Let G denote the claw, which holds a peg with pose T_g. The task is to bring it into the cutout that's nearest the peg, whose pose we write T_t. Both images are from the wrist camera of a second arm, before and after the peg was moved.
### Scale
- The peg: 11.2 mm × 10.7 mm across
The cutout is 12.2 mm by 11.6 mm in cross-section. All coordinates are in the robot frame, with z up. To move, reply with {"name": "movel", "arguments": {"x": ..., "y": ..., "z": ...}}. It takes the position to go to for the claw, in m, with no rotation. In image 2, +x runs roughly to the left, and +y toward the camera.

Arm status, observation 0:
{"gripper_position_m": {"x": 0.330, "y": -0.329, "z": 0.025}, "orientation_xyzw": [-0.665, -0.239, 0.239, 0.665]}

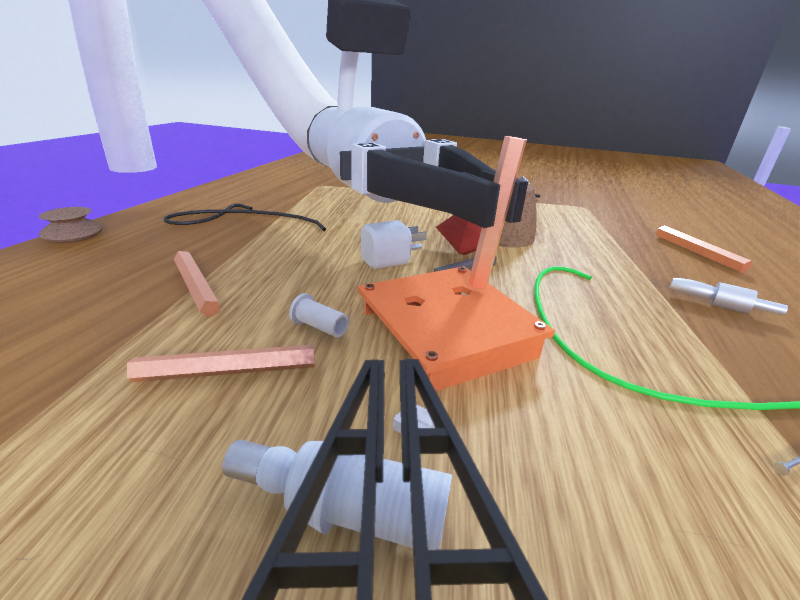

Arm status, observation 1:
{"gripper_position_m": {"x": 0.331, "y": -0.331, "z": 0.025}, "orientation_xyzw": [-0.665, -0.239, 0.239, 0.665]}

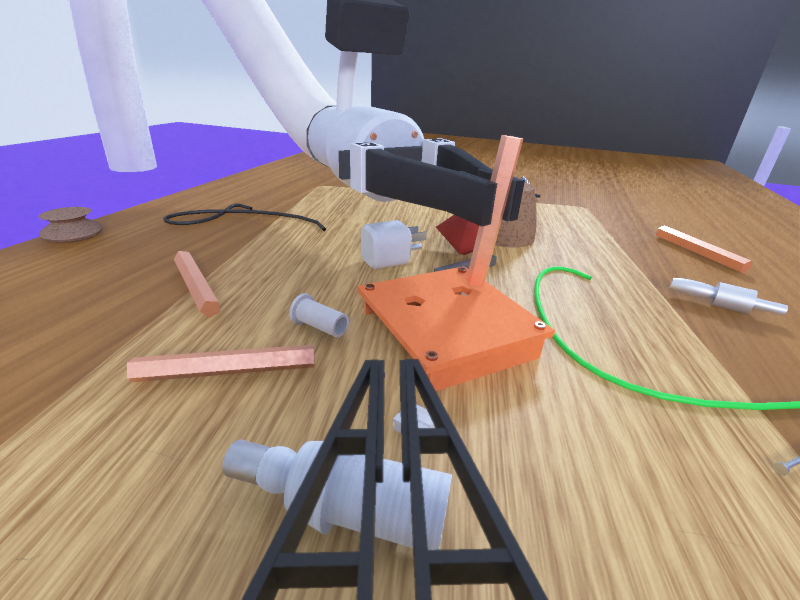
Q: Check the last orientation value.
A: [-0.665, -0.239, 0.239, 0.665]

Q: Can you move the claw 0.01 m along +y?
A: {"name": "movel", "arguments": {"x": 0.331, "y": -0.321, "z": 0.025}}
